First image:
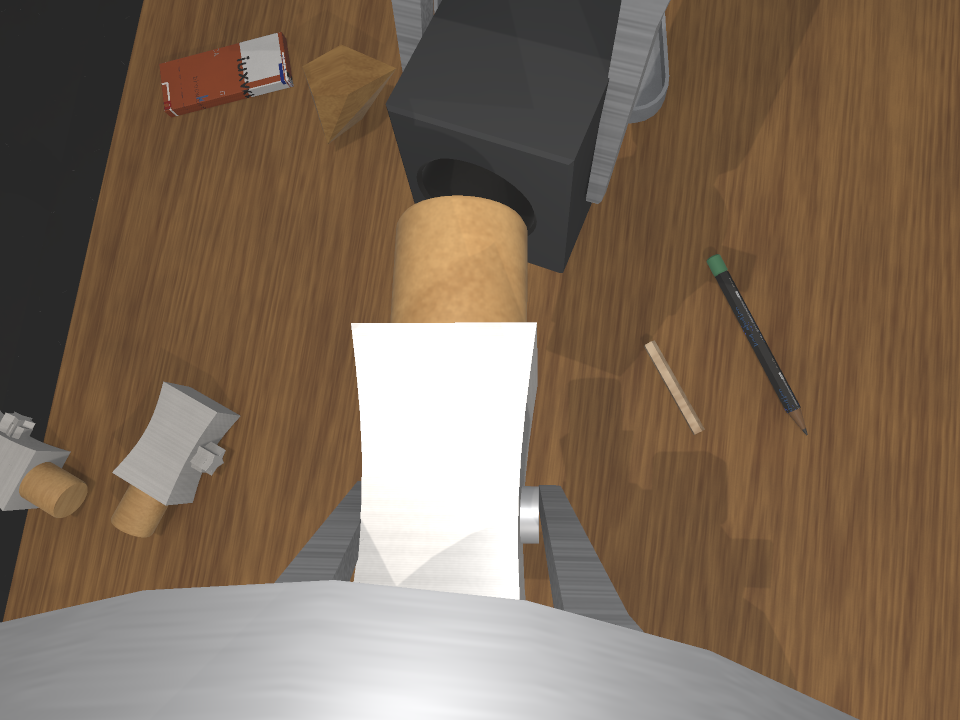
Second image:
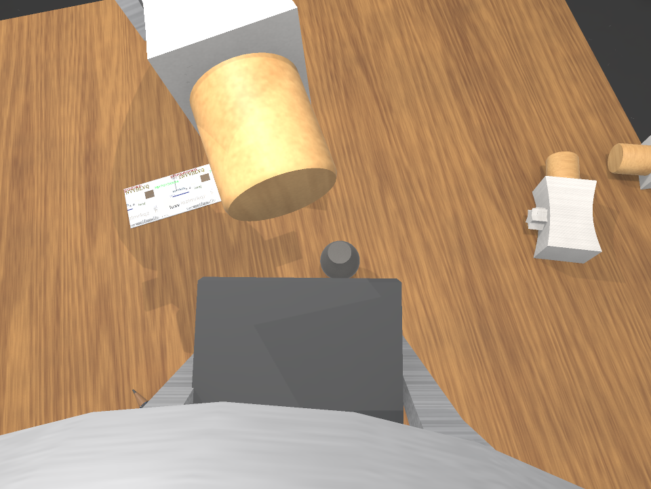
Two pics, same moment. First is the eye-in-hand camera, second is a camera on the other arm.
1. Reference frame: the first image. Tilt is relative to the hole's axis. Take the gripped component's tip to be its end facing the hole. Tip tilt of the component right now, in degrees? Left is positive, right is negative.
+20.9°
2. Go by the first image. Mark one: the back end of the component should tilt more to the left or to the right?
left
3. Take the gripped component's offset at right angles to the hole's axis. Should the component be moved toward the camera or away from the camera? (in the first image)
away from the camera
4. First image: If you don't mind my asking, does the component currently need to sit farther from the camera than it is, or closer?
farther
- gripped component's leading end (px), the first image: [462, 226]
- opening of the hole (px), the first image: [476, 202]
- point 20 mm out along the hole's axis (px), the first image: [445, 267]
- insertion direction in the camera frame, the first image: [0.38, -0.88, 0.28]
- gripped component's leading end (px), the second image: [283, 196]
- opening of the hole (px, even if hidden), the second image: [315, 286]
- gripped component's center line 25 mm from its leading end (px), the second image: [251, 107]
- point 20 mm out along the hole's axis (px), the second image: [316, 215]
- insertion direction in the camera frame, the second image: [-0.01, 0.99, -0.16]
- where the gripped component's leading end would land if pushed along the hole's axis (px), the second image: [281, 279]
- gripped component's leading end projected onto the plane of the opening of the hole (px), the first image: [496, 155]
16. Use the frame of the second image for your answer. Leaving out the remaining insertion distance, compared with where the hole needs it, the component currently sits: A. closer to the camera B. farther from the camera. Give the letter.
A
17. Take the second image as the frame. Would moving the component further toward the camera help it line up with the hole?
No
